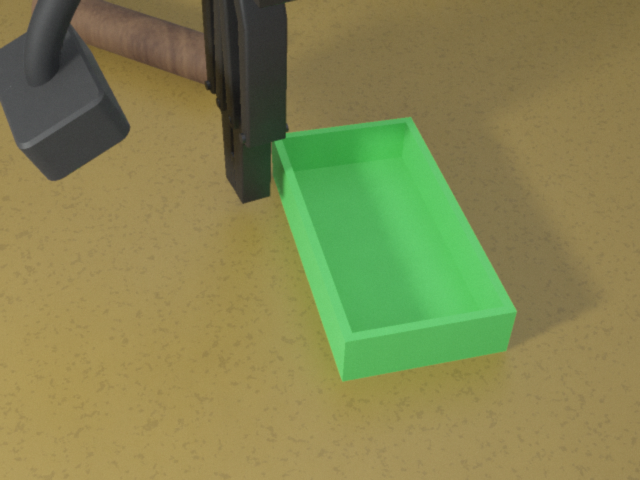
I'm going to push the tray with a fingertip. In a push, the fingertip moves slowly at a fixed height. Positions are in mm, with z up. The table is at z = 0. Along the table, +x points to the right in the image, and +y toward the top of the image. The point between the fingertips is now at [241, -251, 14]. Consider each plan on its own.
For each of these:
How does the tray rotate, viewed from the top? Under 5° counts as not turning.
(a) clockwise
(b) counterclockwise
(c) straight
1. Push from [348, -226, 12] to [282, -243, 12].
b
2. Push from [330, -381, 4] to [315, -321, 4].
c
